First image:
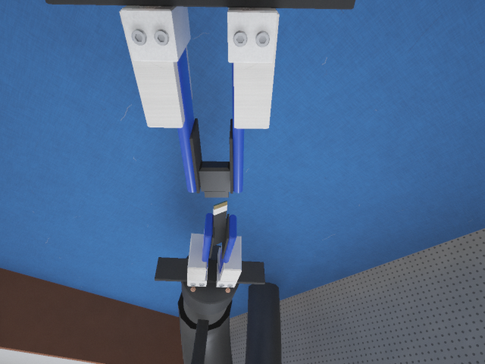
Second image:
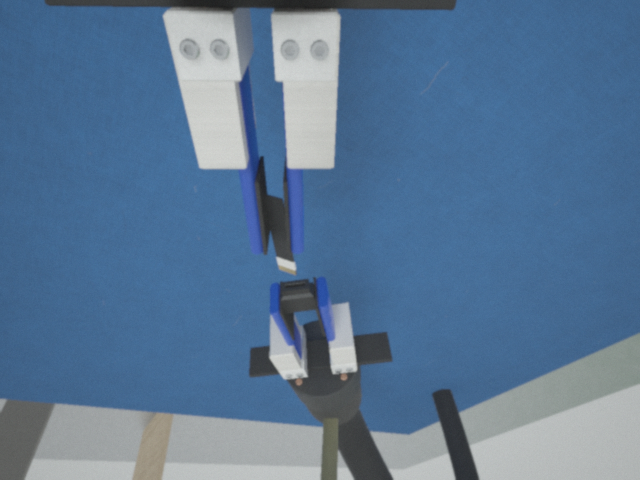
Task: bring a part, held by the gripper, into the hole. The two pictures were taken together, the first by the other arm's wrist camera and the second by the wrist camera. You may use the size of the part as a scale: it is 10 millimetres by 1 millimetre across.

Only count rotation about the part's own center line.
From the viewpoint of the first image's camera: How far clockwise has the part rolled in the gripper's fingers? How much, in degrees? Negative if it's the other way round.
-27.5
